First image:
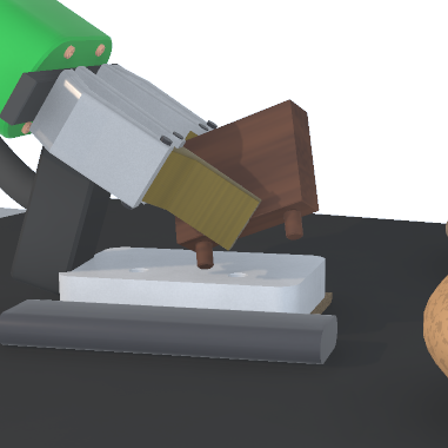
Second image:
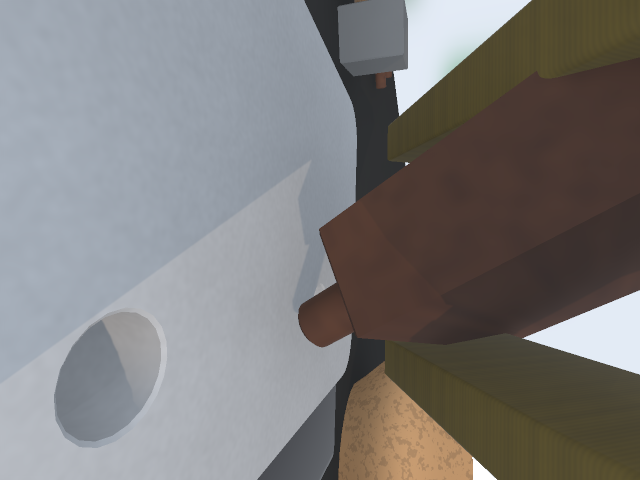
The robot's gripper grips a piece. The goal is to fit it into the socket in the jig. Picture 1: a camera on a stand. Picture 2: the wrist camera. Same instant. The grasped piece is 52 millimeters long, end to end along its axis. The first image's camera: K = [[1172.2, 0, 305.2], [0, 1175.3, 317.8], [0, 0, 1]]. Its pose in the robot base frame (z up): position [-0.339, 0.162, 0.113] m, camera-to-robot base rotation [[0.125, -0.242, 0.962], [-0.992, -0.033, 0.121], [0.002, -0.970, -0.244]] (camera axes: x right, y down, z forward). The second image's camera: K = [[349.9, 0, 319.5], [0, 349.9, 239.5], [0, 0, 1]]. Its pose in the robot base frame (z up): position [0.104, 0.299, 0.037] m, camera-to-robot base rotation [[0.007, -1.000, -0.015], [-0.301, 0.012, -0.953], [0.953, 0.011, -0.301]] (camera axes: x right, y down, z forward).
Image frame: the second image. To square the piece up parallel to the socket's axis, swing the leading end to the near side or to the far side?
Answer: Near side

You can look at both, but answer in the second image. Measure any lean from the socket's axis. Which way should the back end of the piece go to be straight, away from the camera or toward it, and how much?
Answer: Away from the camera, 20.8 degrees.

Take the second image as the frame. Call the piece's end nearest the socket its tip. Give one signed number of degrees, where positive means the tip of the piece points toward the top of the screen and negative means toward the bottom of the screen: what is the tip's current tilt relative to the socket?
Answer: -27.8

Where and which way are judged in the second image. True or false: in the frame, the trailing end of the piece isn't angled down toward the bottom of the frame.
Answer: True

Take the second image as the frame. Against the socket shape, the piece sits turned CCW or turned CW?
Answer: CW

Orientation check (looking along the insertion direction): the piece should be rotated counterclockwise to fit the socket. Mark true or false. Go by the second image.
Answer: True

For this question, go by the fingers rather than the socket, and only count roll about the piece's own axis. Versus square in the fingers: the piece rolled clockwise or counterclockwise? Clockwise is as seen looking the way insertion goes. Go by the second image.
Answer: Clockwise

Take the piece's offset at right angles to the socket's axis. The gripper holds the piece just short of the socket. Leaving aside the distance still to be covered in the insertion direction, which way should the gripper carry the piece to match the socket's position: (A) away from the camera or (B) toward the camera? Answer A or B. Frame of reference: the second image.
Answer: B
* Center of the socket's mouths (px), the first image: [187, 272]
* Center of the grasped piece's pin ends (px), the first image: [249, 252]
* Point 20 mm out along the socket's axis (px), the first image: [186, 221]
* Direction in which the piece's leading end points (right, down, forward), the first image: [0.11, 0.94, -0.33]
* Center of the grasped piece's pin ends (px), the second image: [383, 333]
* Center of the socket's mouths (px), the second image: [267, 324]
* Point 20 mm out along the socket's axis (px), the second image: [454, 341]
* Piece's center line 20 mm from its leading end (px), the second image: [491, 279]
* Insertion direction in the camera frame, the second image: [-0.95, -0.01, 0.30]
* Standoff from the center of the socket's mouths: 10.0 mm
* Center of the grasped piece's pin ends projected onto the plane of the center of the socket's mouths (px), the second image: [328, 328]
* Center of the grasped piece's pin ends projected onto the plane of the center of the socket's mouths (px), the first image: [249, 278]

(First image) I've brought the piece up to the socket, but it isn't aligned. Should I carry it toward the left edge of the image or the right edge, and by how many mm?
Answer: The left edge, 23.5 mm
